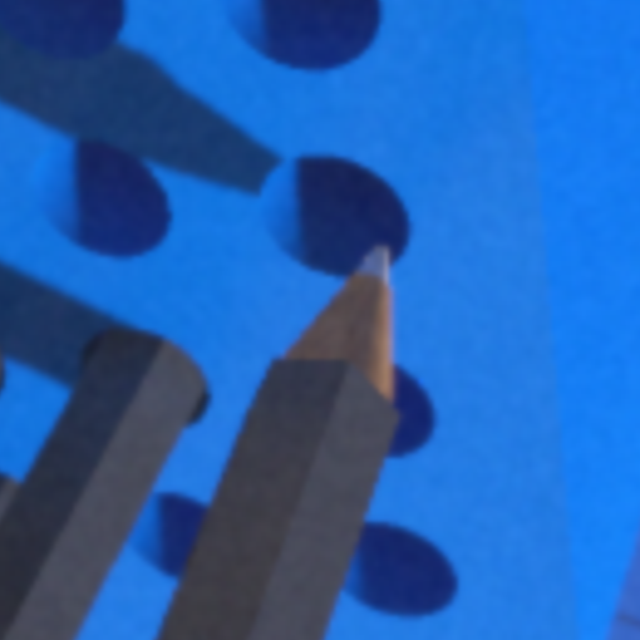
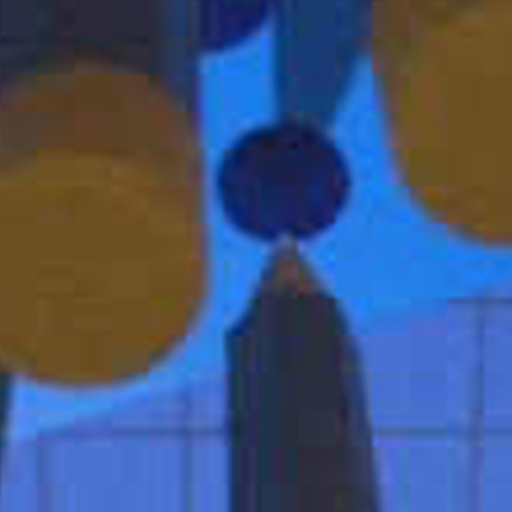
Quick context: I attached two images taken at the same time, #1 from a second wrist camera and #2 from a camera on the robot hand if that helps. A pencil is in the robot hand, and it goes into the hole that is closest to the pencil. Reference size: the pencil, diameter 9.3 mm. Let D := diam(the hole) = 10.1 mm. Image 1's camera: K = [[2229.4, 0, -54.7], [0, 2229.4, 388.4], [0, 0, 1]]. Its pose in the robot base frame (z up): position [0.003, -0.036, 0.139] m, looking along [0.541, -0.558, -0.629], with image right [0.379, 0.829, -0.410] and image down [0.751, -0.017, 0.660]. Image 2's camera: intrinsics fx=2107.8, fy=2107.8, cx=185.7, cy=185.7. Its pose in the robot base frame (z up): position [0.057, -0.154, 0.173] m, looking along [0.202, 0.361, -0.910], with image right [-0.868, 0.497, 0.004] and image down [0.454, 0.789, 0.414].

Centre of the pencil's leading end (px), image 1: (381, 252)
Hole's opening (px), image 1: (333, 217)
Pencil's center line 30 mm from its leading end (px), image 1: (251, 604)
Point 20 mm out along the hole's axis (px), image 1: (231, 426)
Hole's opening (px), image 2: (282, 184)
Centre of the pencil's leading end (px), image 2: (284, 239)
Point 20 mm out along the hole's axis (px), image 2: (296, 311)
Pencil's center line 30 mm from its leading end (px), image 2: (303, 476)
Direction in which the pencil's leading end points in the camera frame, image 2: [0.00, -0.46, 0.89]
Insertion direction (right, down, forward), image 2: [0.00, -0.41, 0.91]
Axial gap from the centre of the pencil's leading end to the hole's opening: 1.6 mm
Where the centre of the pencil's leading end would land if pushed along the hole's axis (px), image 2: (283, 229)
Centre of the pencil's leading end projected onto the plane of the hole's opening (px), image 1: (389, 236)
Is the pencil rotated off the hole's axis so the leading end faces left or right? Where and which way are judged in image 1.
Left
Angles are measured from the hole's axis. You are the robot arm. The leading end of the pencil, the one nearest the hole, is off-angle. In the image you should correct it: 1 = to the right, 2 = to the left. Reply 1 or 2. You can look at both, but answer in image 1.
1
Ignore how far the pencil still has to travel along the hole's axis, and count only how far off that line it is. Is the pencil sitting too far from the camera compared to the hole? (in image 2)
Yes
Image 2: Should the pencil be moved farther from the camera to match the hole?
No
